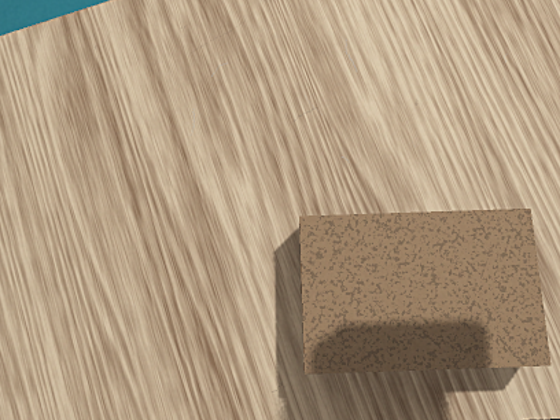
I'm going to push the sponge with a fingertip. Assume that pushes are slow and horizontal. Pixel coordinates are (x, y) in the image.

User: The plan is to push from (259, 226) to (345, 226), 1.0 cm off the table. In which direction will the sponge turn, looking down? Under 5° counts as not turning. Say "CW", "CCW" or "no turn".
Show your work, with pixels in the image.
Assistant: In the image, it goes mostly right.
The center of mass is at (414, 290).
The push's line passes above the center of mass.
Pushing right, above the center of mass, turns it clockwise.
Answer: CW
